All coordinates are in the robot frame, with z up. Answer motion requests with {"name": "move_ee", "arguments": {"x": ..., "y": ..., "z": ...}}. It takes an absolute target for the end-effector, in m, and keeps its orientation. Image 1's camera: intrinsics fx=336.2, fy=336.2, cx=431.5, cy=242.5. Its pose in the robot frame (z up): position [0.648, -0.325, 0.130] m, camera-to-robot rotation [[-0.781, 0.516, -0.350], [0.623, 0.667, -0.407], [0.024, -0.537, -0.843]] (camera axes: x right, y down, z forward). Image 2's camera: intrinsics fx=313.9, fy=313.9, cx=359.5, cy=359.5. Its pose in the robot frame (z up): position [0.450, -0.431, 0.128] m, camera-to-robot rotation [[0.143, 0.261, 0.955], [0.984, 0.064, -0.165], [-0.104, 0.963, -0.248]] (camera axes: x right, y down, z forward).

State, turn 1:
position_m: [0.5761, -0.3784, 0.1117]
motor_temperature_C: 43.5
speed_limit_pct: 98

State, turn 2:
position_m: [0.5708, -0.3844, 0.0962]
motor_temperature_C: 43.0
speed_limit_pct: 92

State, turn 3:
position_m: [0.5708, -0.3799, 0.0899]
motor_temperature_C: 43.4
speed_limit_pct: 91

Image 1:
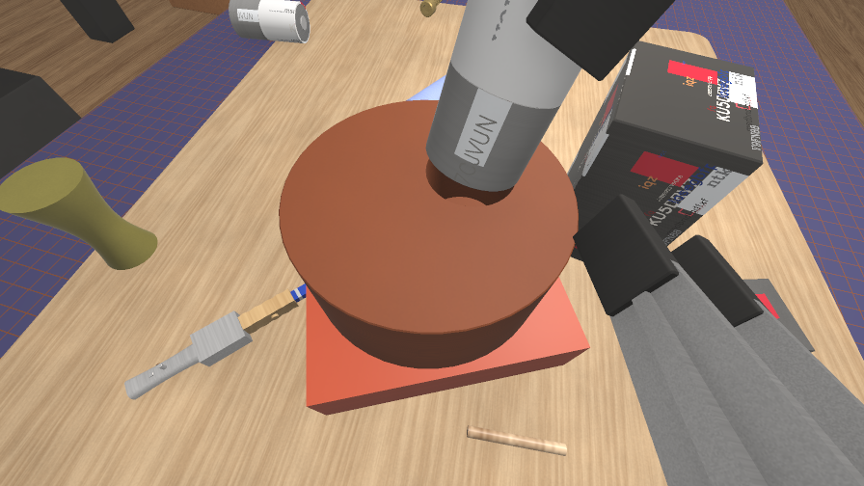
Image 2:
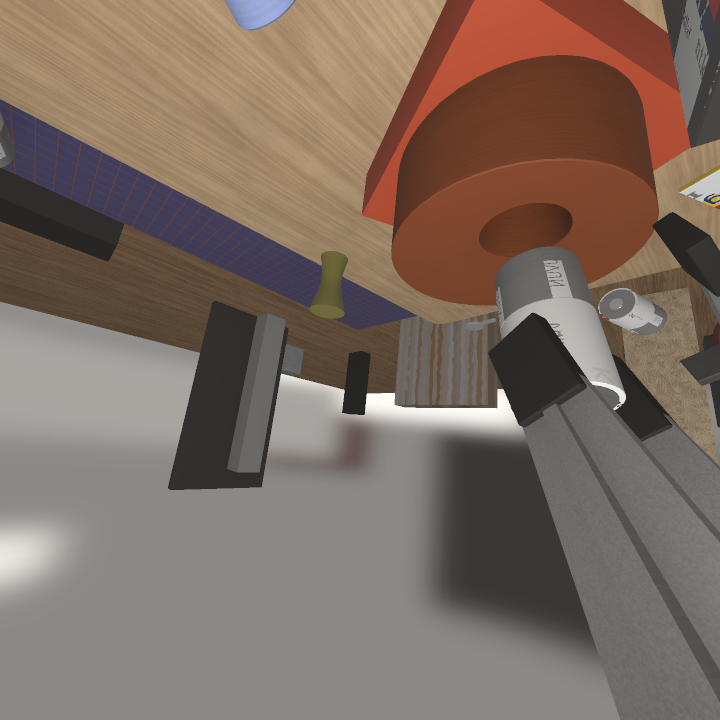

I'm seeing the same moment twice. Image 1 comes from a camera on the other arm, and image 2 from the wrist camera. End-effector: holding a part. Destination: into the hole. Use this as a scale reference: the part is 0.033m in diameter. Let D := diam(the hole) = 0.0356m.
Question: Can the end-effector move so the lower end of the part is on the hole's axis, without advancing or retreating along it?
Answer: {"name": "move_ee", "arguments": {"x": 0.5626, "y": -0.3870, "z": 0.0899}}

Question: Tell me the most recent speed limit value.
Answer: 91%

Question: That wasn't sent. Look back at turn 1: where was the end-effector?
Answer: [0.5761, -0.3784, 0.1117]
